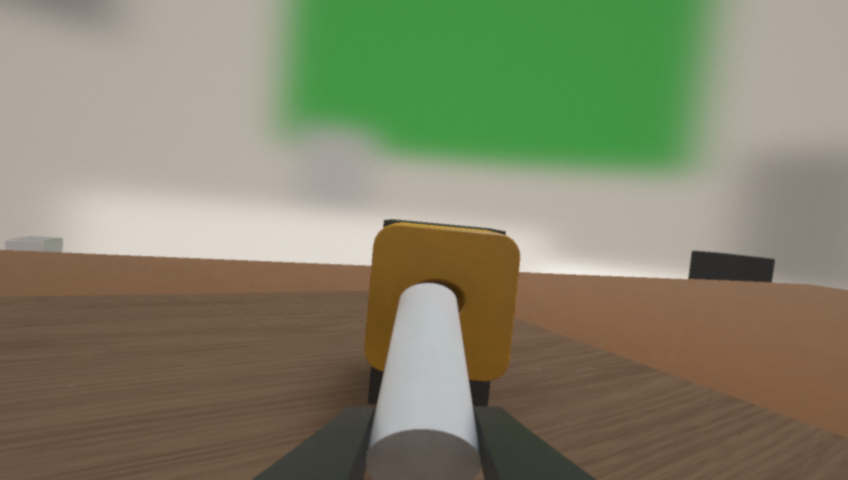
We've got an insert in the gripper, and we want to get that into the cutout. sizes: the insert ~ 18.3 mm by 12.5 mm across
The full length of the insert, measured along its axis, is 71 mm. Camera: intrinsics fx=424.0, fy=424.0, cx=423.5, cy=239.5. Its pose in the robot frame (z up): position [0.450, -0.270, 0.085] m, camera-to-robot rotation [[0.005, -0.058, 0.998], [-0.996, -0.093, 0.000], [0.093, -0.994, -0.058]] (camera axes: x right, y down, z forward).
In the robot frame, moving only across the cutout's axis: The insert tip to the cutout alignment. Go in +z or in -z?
-z
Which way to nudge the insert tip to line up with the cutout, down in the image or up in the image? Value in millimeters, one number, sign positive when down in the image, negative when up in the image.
2
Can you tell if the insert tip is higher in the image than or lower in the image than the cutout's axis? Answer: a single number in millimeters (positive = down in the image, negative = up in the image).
-2
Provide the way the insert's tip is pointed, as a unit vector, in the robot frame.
[0.99, 0.00, 0.16]
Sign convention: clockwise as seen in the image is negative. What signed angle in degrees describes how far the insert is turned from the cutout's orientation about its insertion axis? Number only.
5
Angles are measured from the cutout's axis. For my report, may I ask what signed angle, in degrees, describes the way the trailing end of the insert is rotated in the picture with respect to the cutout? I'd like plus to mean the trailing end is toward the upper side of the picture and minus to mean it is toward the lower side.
-9°
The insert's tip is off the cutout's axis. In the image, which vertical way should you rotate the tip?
Down
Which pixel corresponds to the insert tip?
[428, 301]
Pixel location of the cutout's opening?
[436, 300]
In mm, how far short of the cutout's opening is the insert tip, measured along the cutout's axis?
Unclear from nearly end-on: about 11 to 27 mm. A look from the side would help.
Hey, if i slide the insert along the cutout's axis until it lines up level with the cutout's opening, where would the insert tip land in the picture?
[427, 293]
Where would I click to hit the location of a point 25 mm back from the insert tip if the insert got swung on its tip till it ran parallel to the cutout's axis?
[428, 321]
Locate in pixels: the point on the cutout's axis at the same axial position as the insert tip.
[438, 309]
